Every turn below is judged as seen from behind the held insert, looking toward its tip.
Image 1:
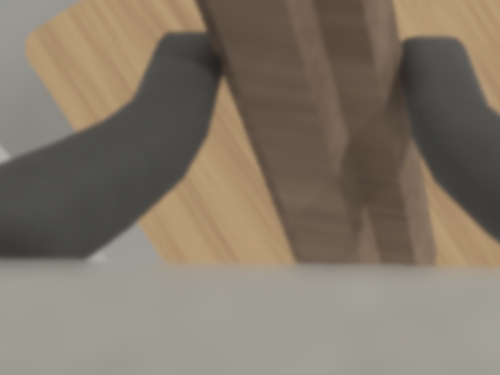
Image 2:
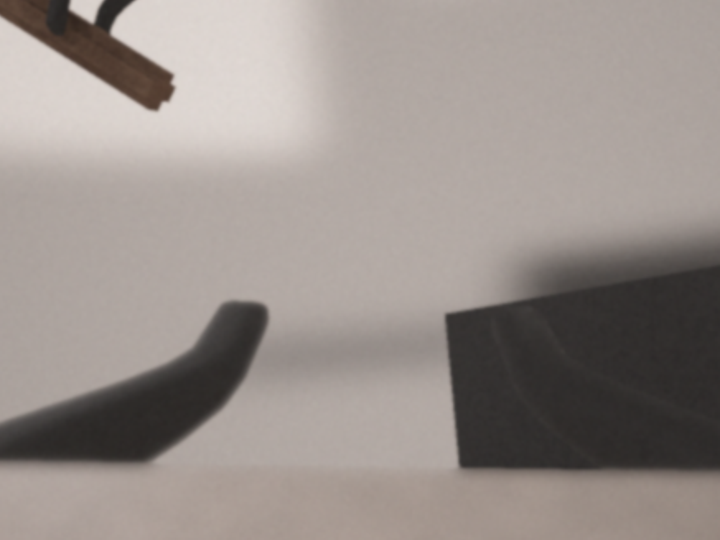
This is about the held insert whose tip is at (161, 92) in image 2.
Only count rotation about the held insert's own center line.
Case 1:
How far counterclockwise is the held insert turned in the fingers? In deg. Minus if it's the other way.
-16.3
